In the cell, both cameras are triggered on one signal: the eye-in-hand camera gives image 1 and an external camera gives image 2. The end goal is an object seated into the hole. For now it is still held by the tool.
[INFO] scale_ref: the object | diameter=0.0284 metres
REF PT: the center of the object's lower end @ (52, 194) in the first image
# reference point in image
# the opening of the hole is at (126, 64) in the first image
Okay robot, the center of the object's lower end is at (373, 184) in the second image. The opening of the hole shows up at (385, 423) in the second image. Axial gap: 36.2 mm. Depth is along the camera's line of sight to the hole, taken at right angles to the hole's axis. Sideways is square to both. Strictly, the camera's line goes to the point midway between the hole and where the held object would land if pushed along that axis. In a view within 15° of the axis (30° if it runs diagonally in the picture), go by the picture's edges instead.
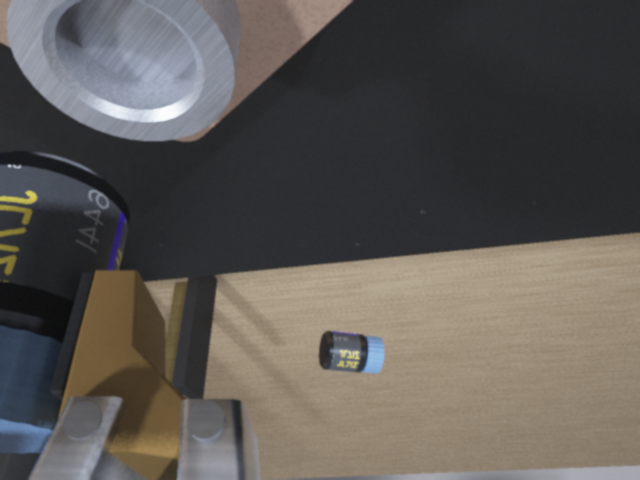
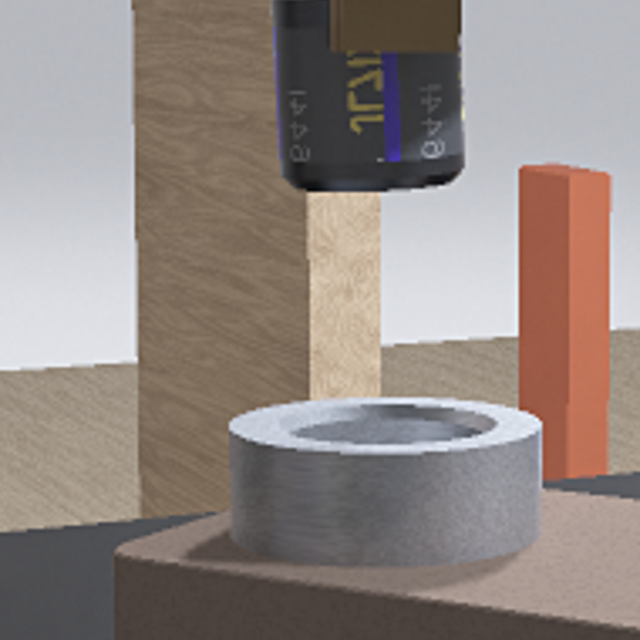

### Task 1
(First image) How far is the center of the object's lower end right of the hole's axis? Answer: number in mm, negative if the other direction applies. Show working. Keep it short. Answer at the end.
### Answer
Leading end at (52, 194), hole at (126, 64)
Gap along the axis ≈ 36.2 mm
Pushed straight in, it lands at (96, 66)
Its miss has a component of 27.2 px left
Scale that way ≈ 4.98 px/mm
Offset = 27.2 / 4.98 = 5.5 mm
Answer: -5.5
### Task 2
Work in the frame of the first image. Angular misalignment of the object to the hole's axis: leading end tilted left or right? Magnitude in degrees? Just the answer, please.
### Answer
1 degree left
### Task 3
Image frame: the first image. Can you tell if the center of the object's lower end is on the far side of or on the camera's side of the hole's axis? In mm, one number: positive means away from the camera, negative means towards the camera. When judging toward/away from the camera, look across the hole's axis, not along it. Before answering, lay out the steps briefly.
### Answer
The first image: leading end at (52, 194), hole at (126, 64)
The second image: leading end at (373, 184), hole at (385, 423)
Let g be the gap along the axis, d the offset away from the first image's camera, and s the offset to the right in the first image
s ≈ -5.5 mm
In the first image it looks 26.9 mm out along the axis: 0.67 g + 0.74 d + 0.02 s = 26.9
In the second image it looks 36.8 mm out along the axis: 0.98 g + 0.06 d - 0.17 s = 36.8
Solving: g = 36.4 mm, d = 3.6 mm
Answer: +3.6
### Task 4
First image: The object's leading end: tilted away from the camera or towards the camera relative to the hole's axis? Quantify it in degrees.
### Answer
2 degrees towards
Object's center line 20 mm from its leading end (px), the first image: (20, 292)
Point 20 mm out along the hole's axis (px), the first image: (106, 129)
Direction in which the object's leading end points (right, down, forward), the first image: [0.01, -0.85, 0.52]
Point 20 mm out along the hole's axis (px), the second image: (385, 294)
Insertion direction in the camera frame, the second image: [-0.01, 0.99, 0.13]
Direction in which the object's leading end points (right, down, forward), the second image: [0.03, 0.99, 0.14]
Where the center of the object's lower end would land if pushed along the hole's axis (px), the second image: (373, 416)
